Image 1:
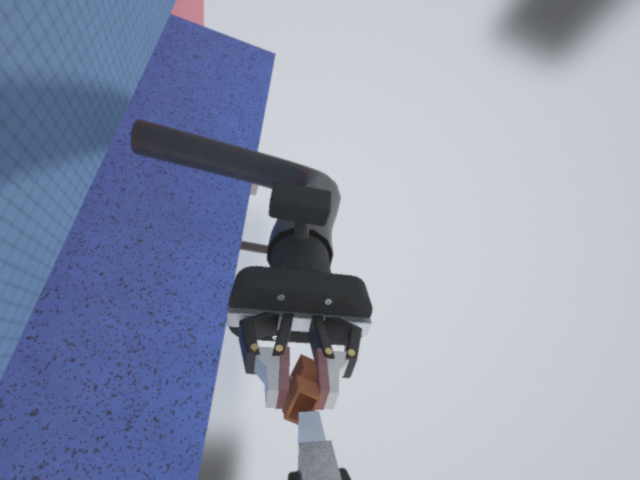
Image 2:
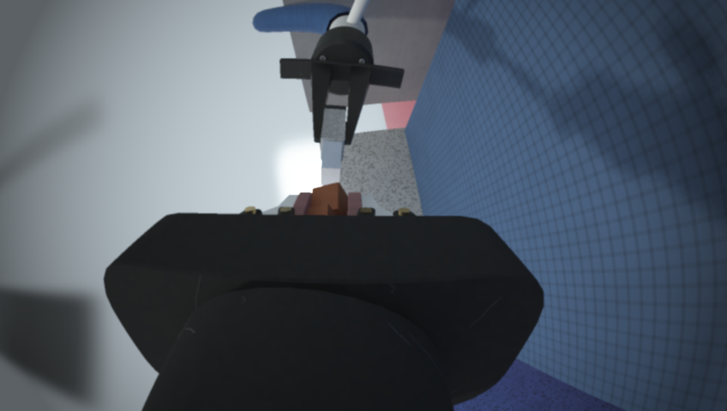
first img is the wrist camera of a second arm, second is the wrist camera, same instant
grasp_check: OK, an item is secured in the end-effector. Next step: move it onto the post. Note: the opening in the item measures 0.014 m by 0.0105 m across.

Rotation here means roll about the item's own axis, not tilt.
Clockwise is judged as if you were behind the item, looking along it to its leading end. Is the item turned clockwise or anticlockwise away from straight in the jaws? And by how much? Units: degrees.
21° anticlockwise
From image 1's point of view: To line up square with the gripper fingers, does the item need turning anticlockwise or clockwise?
Anticlockwise
